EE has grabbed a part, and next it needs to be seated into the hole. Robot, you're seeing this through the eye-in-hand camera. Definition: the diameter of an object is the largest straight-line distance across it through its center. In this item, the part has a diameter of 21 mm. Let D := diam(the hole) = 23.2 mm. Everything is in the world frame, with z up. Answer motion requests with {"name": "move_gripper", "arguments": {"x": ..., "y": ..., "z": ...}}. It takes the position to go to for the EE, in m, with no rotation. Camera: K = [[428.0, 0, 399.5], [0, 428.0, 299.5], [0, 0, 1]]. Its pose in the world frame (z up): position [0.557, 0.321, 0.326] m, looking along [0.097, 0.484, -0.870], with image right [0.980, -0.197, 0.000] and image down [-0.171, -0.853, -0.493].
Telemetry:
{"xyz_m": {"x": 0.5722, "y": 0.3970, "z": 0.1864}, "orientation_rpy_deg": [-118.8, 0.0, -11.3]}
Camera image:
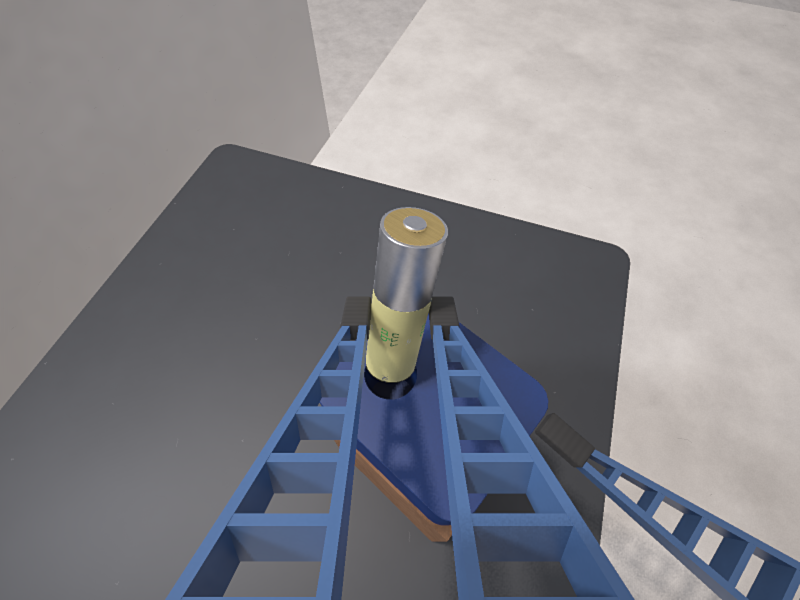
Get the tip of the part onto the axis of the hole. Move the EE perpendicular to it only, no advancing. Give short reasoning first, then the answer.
Now at {"x": 0.5722, "y": 0.3970, "z": 0.1864}
Move by {"x": -0.0006, "y": -0.0022, "z": 0.0000}
x: 0.5722 - 0.0006 = 0.5716
y: 0.3970 - 0.0022 = 0.3948
z: 0.1864 + 0.0000 = 0.1864
Answer: {"name": "move_gripper", "arguments": {"x": 0.5716, "y": 0.3948, "z": 0.1864}}

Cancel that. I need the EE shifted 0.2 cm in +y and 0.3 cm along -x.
{"name": "move_gripper", "arguments": {"x": 0.5692, "y": 0.3990, "z": 0.1864}}
